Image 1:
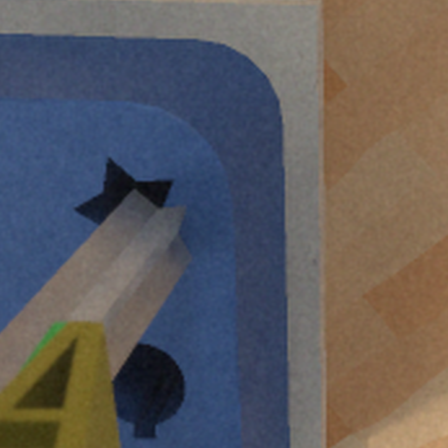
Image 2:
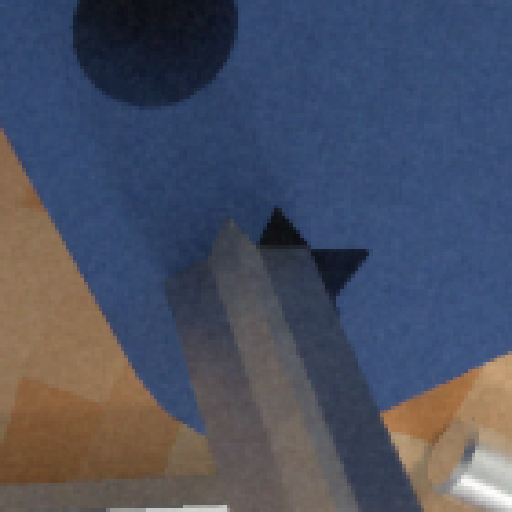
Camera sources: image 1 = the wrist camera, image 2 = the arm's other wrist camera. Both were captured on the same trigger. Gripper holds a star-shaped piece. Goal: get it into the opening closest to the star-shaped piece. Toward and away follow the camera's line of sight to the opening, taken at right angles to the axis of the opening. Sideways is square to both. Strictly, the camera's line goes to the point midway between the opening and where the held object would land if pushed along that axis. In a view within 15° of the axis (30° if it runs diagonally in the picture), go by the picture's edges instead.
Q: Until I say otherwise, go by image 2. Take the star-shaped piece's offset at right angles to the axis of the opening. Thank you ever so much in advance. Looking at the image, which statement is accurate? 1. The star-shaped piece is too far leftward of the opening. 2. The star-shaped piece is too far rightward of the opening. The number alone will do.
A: 1

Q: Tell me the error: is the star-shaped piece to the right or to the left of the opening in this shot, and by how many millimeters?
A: To the left, 3.1 millimeters

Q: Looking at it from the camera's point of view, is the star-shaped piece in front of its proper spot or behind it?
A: front

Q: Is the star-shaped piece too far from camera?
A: No
